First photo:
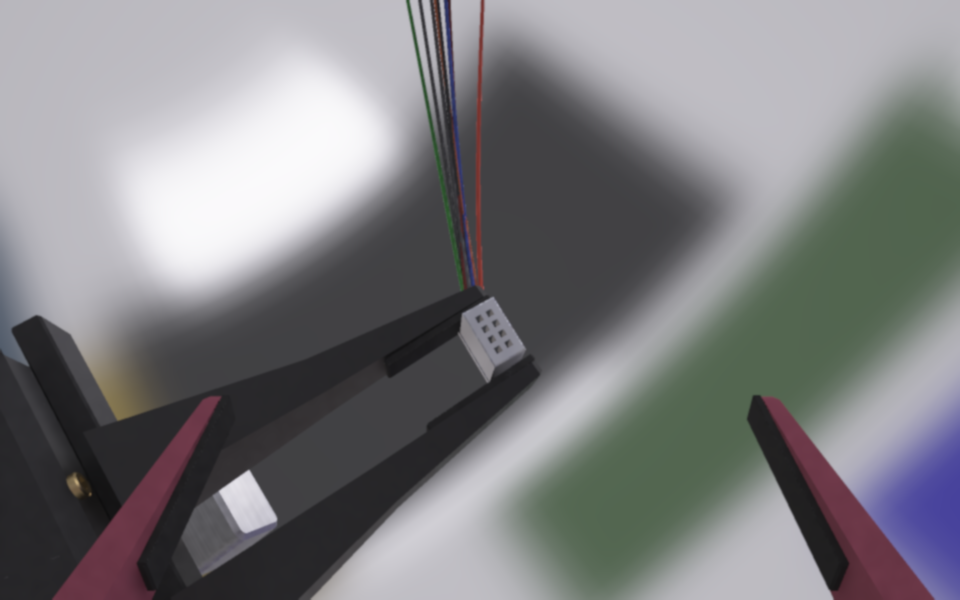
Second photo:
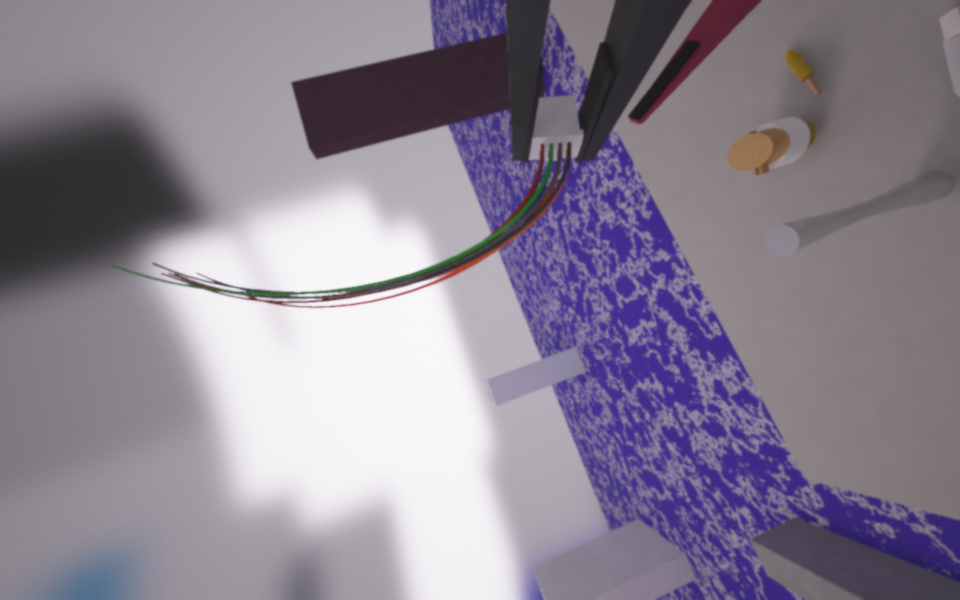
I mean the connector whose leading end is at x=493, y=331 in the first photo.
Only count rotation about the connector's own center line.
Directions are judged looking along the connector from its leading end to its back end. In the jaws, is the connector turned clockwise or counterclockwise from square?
Clockwise
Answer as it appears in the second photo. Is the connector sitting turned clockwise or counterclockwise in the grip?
Counterclockwise
